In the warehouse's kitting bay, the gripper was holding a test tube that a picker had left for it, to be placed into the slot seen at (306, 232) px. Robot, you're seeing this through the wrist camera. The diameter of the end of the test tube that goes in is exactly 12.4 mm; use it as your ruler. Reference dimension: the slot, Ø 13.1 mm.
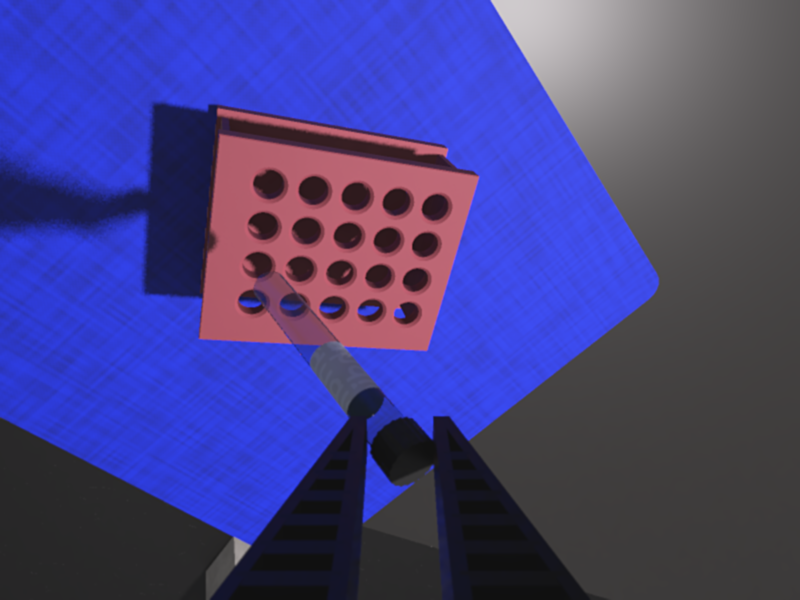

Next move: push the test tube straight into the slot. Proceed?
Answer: No. Swing the test tube's back end 17° left and 7° to the near side, pivoting on its tip. Move the test tube 2.00 cm right and 0.32 cm to the far side. Then slide it straight in.
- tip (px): [268, 284]
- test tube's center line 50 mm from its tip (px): [329, 359]
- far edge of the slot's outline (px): [309, 245]
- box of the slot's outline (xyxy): [291, 218, 321, 246]
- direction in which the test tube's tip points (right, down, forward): [-0.53, -0.49, 0.69]
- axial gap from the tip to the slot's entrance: 4.49 cm
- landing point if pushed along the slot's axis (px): [260, 236]
